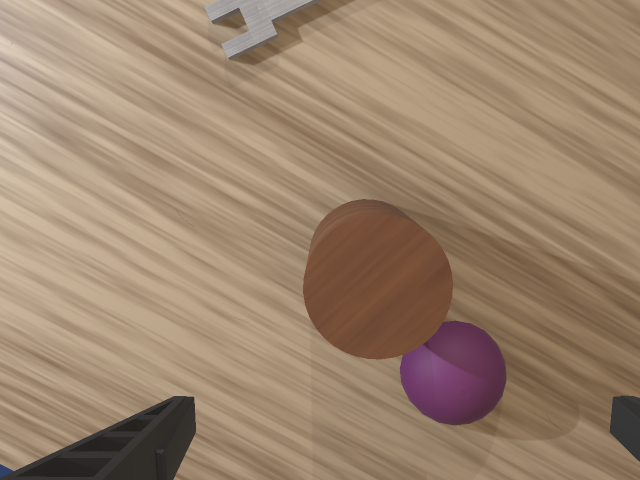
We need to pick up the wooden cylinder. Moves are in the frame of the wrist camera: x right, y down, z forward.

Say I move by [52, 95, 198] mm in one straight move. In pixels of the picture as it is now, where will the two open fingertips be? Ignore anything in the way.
[364, 460] and [506, 460]

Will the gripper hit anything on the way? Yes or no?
No
